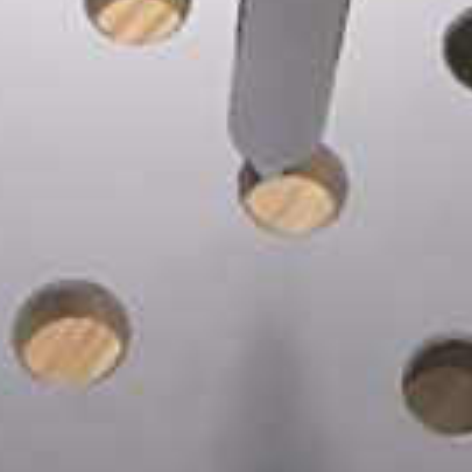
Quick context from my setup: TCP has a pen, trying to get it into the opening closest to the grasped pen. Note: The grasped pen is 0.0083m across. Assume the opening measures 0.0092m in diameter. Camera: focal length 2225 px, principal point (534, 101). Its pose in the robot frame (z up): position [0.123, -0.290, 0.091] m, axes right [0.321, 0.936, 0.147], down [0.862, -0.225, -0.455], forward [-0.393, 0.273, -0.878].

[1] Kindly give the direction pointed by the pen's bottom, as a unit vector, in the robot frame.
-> [-0.04, 0.00, -1.00]

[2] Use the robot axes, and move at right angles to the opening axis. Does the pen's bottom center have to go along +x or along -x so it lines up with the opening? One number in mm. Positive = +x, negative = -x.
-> -1.4

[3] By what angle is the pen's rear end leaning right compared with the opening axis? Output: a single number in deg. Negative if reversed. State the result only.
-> 1.1

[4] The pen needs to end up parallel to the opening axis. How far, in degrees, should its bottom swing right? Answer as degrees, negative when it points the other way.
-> 1.1

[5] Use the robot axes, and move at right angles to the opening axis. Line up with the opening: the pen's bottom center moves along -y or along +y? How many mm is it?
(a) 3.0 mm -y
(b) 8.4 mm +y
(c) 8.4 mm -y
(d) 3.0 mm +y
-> d

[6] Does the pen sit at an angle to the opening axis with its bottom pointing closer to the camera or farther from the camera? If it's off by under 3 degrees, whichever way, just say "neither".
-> neither

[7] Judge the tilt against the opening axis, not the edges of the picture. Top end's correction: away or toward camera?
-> away

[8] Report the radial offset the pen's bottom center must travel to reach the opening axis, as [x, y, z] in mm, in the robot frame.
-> [-1.4, 3.0, 0.0]

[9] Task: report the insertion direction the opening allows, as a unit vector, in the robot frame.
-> [0.00, 0.00, -1.00]

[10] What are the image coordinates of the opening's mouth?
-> (293, 184)

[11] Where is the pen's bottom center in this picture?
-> (268, 177)

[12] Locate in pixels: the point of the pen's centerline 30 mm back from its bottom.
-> (290, 29)

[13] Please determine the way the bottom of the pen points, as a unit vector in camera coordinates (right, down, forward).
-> [-0.16, 0.42, 0.89]

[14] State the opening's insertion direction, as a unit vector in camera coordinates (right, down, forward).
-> [-0.15, 0.45, 0.88]

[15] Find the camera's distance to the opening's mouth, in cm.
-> 20.8 cm

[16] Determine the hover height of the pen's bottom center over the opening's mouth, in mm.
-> 6.0 mm

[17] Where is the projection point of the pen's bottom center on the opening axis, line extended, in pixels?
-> (296, 156)
